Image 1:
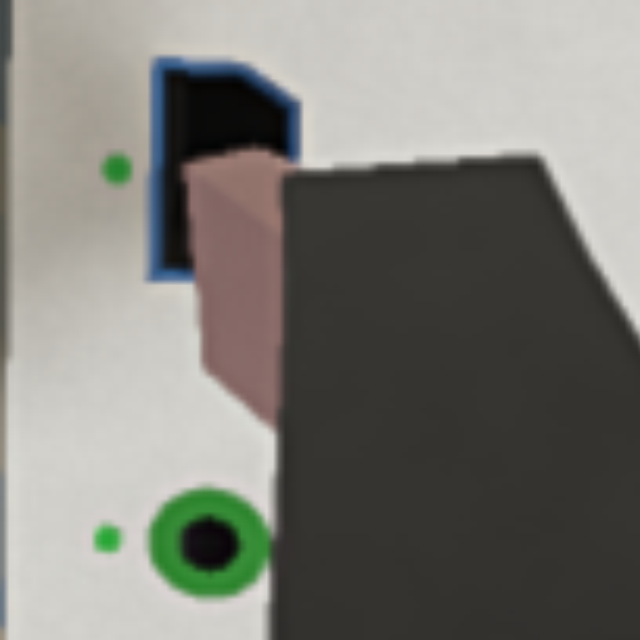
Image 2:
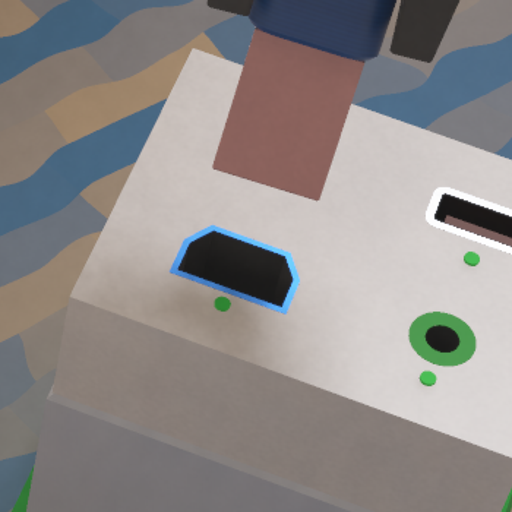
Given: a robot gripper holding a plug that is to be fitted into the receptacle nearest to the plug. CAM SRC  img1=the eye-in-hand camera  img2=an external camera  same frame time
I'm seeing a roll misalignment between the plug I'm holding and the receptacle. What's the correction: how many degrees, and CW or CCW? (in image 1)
7° CW
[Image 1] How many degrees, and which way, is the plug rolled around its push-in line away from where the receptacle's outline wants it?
7° counterclockwise.
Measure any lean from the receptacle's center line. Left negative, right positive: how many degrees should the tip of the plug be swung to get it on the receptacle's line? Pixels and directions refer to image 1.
28°
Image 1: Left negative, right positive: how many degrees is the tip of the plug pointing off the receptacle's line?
-28°
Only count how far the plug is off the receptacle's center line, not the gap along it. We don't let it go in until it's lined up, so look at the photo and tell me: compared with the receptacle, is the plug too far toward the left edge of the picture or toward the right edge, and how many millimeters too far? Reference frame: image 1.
Toward the right edge, 2.6 mm
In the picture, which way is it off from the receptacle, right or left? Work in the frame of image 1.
right
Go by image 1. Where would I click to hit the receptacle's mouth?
(223, 174)
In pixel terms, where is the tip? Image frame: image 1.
(250, 253)
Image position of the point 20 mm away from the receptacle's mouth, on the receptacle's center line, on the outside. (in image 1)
(197, 284)
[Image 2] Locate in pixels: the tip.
(267, 175)
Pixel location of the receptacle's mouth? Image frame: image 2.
(239, 265)
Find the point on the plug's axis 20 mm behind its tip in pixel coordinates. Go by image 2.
(318, 17)
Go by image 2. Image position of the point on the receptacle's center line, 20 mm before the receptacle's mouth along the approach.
(268, 155)
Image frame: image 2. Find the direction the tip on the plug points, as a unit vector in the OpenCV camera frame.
[-0.27, 0.87, 0.42]
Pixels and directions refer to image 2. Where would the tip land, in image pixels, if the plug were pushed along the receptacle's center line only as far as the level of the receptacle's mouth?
(247, 251)
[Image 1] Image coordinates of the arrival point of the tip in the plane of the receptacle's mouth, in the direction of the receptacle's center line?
(265, 179)
